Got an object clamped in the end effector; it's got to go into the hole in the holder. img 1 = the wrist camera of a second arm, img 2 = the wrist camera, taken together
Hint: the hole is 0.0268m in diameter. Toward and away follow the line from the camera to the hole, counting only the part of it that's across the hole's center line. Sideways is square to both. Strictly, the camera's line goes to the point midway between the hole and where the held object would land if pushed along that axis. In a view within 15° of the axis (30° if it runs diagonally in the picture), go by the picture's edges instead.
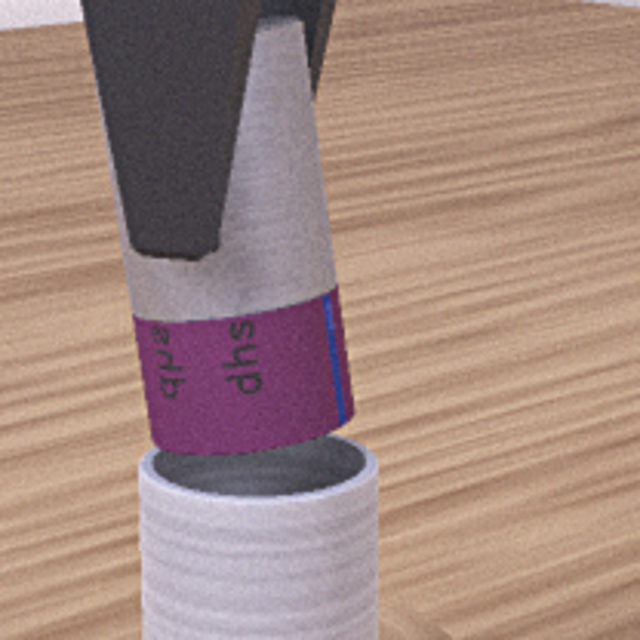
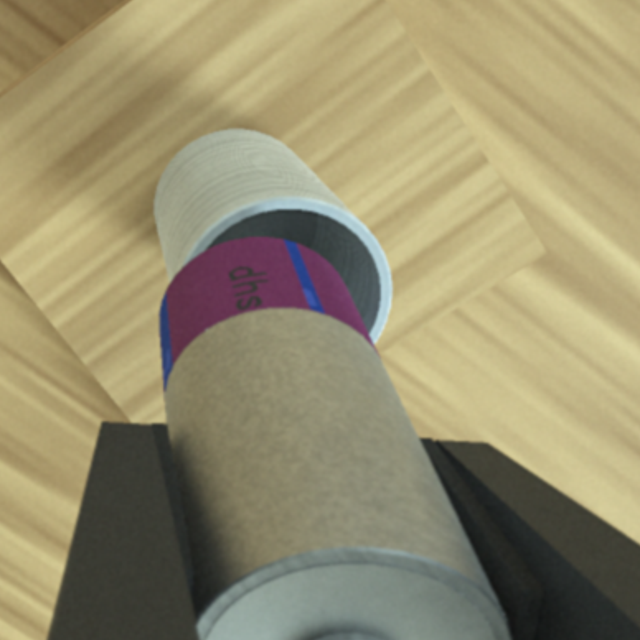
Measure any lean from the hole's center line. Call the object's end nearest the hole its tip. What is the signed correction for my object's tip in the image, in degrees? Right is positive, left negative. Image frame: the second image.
-5.2°

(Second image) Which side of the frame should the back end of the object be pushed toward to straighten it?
Right

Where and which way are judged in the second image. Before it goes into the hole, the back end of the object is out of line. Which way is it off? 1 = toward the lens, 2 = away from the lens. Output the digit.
2

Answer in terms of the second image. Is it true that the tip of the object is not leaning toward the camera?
No

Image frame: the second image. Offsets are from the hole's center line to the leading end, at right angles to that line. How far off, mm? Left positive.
5 mm
